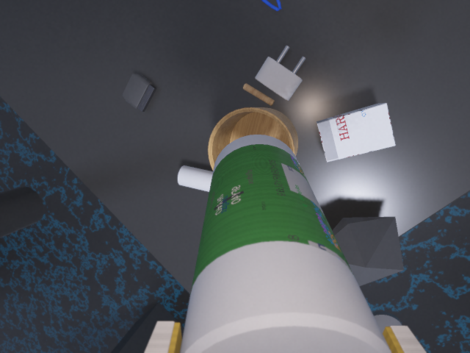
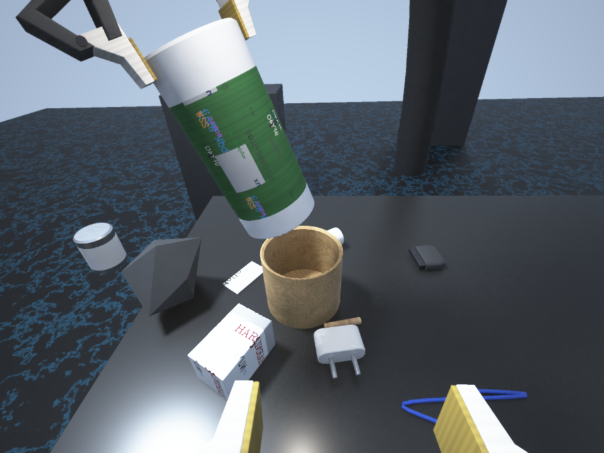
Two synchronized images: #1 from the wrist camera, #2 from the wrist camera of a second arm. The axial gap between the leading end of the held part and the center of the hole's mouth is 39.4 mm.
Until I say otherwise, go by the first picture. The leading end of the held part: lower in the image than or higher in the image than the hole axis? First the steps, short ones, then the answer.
Leading end at (255, 174), hole at (249, 153)
Gap along the axis ≈ 39.4 mm
Pushed straight in, it lands at (264, 163)
Its miss has a component of 9.8 px toward the bottom of the picture
Scale that way ≈ 1.13 px/mm
Offset = 9.8 / 1.13 = 8.7 mm
Answer: lower

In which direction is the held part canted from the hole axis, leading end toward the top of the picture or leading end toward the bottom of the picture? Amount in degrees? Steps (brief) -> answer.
Leading end at (255, 174)
50 mm back along its center line: (261, 214)
If it were straight, that would be at (238, 195)
The difference has a component of 19.0 px toward the bottom of the picture
At about 1.68 px/mm, that's 19.0 / 1.68 = 11.3 mm
Its tail end leans asin(11.3 / 50) = 13° that way, so its leading end points toward the top of the picture
Answer: up, 13°

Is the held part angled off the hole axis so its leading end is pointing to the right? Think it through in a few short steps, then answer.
Leading end at (255, 174)
50 mm back along its center line: (261, 214)
If it were straight, that would be at (238, 195)
The difference has a component of 22.2 px to the right
At about 1.75 px/mm, that's 22.2 / 1.75 = 12.7 mm
Its tail end leans asin(12.7 / 50) = 15° that way, so its leading end points to the left
Answer: no
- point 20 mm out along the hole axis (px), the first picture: (243, 157)
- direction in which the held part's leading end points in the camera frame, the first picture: [0.01, -0.46, 0.89]
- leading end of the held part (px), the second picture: (280, 215)
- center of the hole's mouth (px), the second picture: (301, 249)
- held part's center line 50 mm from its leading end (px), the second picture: (253, 164)
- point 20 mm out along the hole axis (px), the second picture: (300, 232)
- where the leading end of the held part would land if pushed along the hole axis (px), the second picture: (284, 251)
